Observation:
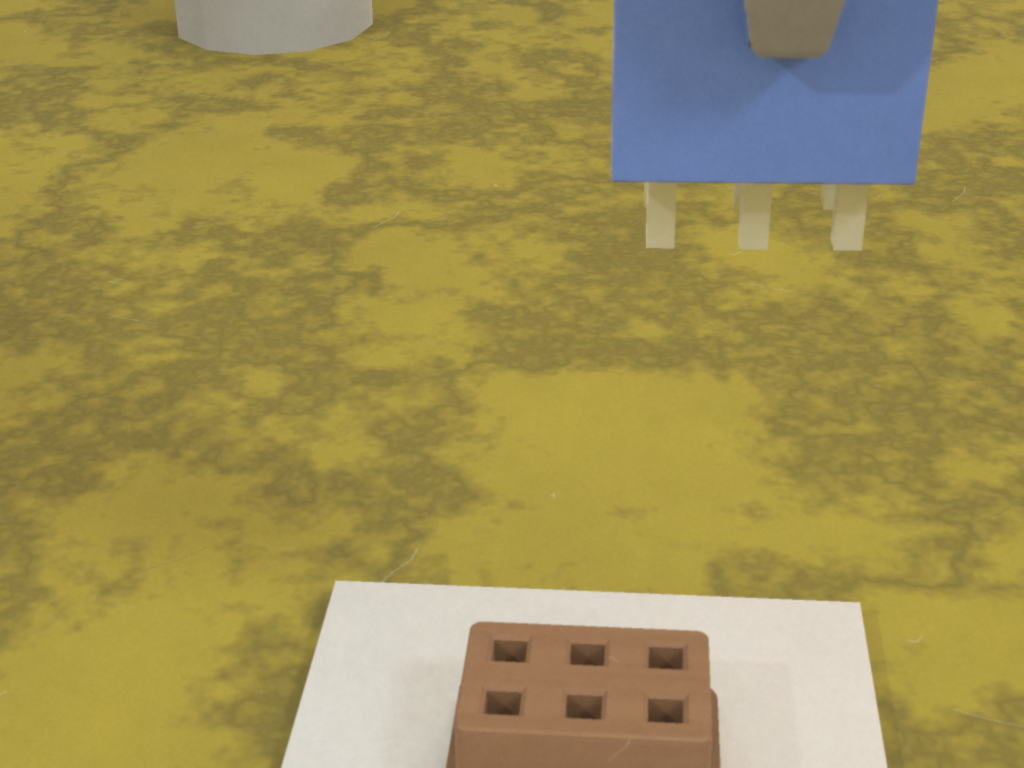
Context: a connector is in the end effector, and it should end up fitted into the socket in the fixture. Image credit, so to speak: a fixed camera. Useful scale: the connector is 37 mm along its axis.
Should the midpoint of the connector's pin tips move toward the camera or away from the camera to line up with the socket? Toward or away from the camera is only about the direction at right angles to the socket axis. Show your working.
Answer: Lower end at (749, 222), socket at (585, 676)
Gap along the axis ≈ 70.4 mm
Pushed straight in, it lands at (721, 640)
Its miss has a component of 44.1 px away from the camera
Scale that way ≈ 4.22 px/mm
Offset = 44.1 / 4.22 = 10.5 mm
Answer: Toward
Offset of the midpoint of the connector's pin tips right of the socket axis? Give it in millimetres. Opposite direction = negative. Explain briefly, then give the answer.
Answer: Lower end at (749, 222), socket at (585, 676)
Gap along the axis ≈ 70.4 mm
Pushed straight in, it lands at (721, 640)
Its miss has a component of 133.6 px right
Scale that way ≈ 6.6 px/mm
Offset = 133.6 / 6.6 = 20.2 mm
Answer: 20.2
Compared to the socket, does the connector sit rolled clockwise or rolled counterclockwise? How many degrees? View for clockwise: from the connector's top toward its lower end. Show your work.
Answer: Across its lower end, its midline runs from (645, 221) to (854, 223)
Matched to the socket, that would run from (645, 219) to (854, 224)
So it's rolled about 2° counterclockwise
Answer: Counterclockwise, 2 deg
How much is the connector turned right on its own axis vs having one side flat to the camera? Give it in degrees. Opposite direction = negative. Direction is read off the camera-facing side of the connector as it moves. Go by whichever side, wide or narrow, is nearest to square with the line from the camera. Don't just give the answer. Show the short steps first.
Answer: Across its lower end, its midline runs from (645, 221) to (854, 223)
Square to the camera, that would run from (645, 216) to (854, 228)
So it's rolled about 6° right
Answer: 6
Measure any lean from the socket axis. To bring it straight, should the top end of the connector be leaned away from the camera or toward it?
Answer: Lean it 2 degrees away from the camera.
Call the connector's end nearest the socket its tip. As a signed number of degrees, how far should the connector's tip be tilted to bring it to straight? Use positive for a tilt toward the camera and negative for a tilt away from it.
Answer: +2°
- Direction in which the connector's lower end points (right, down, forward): [0.01, 0.85, 0.53]
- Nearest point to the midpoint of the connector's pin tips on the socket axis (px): (592, 250)
